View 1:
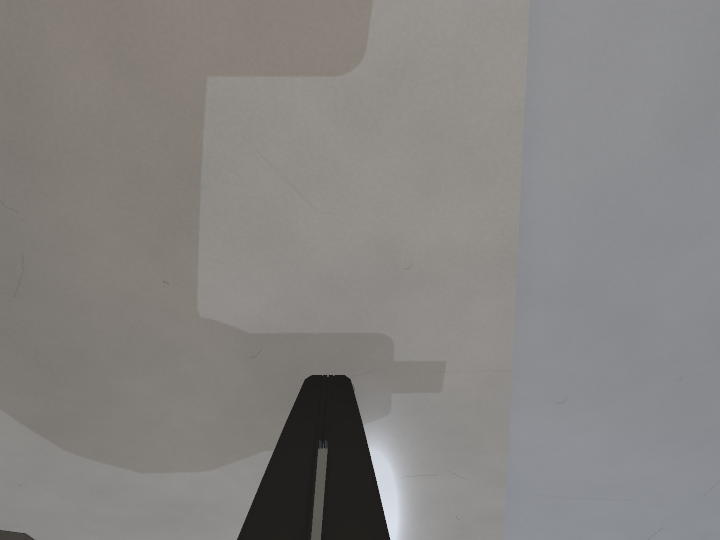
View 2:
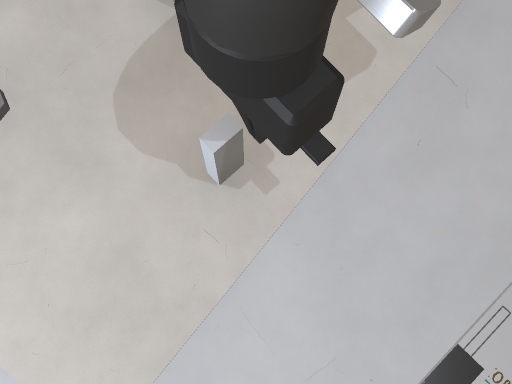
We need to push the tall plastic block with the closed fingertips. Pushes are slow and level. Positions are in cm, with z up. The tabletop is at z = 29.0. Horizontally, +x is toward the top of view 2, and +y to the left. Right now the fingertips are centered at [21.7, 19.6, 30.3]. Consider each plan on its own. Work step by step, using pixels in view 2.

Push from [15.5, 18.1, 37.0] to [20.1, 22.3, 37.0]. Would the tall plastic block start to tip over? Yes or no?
Center of mass: [223, 152]
Path: [280, 200] to [215, 131]
The push is 8.0 cm up, and the edge of the base is 0.7 cm past the center of mass.
Tipping takes table friction over about 0.1, and most tables have more.
Answer: Yes

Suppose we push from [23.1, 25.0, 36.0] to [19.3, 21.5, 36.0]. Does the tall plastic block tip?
Center of mass: [223, 152]
Path: [176, 92] to [227, 146]
The push is 7.0 cm up, and the edge of the base is 0.7 cm past the center of mass.
Tipping takes table friction over about 0.1, and most tables have more.
Answer: Yes.

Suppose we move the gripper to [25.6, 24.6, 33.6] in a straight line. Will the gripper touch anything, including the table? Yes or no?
Path of the gripper's tip: [256, 137] to [185, 71]
Height above the table: 1.3 cm to 4.6 cm
Nothing is in the way.
Answer: No
